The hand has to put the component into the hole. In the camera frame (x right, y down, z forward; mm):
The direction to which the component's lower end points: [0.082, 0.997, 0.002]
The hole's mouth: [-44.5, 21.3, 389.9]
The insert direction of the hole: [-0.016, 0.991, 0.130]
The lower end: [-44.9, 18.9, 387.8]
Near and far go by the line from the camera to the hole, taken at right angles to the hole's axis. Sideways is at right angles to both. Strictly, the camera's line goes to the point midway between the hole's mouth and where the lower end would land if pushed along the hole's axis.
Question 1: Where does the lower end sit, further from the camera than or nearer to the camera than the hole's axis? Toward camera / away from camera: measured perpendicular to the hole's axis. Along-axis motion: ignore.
Nearer

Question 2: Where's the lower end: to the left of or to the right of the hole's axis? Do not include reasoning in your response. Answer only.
Left

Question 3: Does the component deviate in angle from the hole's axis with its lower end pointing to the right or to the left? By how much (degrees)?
Right, 4.7°

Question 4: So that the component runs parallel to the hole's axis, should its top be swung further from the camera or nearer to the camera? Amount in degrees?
Nearer, 7.9°
